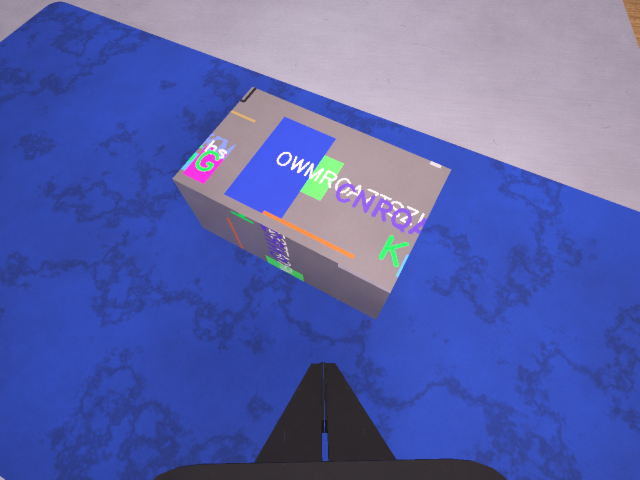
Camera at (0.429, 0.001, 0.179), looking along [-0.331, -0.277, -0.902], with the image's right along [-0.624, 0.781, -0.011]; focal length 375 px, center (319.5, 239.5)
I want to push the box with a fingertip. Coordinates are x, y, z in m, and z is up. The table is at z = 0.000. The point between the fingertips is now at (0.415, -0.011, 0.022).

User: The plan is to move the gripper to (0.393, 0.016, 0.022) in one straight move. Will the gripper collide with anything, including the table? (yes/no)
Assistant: no

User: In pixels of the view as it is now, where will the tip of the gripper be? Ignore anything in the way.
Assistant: (409, 367)

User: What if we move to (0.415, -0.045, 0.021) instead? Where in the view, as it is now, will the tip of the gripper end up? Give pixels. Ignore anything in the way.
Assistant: (259, 315)

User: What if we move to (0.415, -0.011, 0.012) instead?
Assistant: (323, 371)

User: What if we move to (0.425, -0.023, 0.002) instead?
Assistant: (288, 373)
